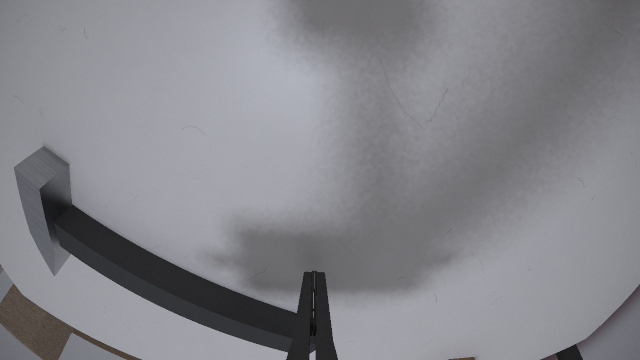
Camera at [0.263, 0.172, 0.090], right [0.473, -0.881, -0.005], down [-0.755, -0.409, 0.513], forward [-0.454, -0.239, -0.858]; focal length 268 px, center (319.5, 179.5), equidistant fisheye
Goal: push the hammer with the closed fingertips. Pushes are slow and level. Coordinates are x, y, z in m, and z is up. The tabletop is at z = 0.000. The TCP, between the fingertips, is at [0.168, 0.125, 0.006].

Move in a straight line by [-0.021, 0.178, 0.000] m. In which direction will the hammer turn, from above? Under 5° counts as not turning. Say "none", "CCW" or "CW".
CCW

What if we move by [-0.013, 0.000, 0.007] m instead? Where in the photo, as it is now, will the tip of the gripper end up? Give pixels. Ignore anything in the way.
[302, 300]

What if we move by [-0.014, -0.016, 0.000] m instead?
[328, 299]

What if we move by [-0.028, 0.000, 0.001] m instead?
[291, 304]
